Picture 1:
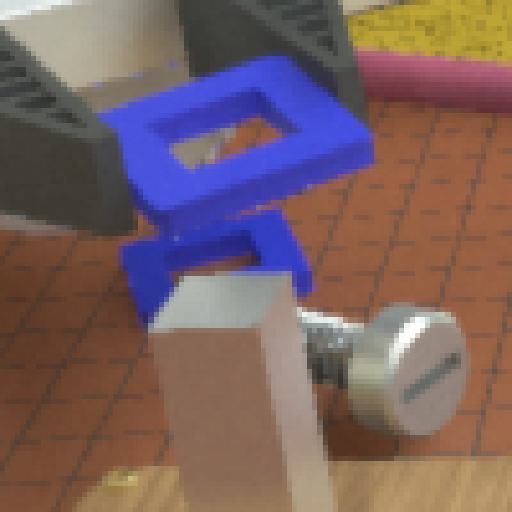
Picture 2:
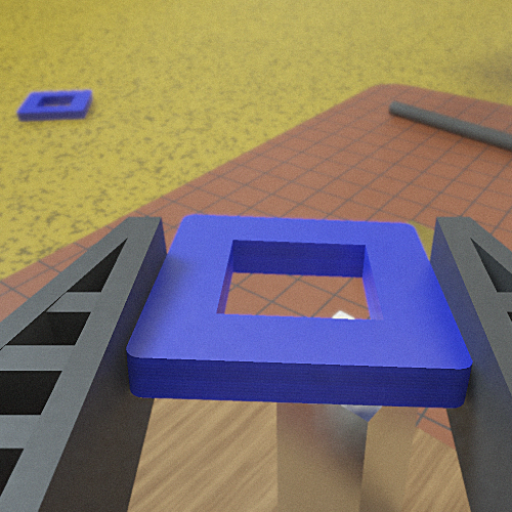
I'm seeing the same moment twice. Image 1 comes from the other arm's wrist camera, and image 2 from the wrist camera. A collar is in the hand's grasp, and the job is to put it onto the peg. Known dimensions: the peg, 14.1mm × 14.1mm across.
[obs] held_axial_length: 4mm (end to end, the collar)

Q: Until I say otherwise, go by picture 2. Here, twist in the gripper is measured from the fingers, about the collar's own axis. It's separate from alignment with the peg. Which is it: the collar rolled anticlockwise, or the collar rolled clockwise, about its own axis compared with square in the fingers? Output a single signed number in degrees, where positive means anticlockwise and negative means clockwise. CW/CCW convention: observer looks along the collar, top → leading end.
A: 0

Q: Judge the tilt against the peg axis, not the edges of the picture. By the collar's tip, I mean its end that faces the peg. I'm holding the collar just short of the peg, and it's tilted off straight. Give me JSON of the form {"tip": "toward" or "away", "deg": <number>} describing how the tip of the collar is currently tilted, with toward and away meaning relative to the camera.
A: {"tip": "toward", "deg": 7}

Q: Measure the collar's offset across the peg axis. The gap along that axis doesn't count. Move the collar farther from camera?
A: Yes

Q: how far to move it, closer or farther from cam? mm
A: farther, 8.7 mm

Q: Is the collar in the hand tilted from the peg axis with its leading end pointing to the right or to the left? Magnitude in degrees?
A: 2° left

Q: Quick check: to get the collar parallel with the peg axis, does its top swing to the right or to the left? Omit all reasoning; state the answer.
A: left
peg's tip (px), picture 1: (220, 300)
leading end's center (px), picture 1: (229, 156)
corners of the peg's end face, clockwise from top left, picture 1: (184, 276), (290, 272), (257, 326), (147, 329)
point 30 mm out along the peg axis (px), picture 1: (175, 80)
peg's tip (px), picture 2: (352, 360)
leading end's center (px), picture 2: (297, 311)
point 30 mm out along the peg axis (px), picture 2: (369, 147)
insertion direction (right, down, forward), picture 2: [-0.01, 0.86, 0.50]
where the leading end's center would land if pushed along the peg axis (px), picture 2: (296, 409)
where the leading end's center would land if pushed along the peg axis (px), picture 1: (249, 260)
